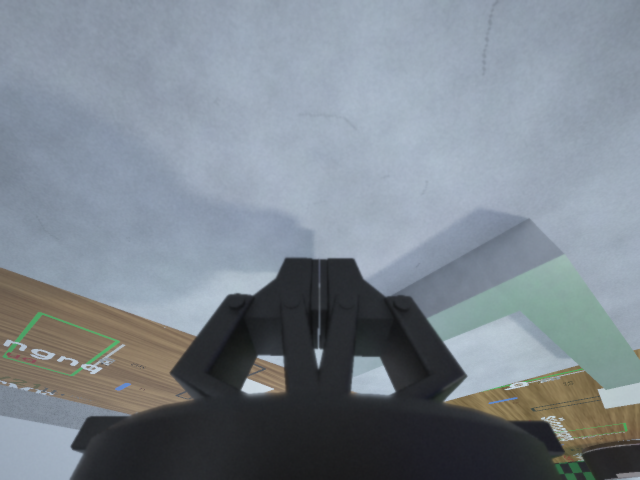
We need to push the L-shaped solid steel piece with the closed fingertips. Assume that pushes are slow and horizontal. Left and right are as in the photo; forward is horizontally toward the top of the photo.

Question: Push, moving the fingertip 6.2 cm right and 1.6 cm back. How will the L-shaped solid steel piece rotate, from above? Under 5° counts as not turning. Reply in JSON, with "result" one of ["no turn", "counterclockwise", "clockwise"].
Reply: {"result": "no turn"}

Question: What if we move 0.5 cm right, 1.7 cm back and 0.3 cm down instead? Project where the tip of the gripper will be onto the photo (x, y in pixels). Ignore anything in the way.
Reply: [330, 301]

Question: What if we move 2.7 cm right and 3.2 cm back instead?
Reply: [380, 326]

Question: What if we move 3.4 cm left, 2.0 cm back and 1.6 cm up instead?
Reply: [226, 348]

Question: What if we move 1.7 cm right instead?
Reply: [366, 280]
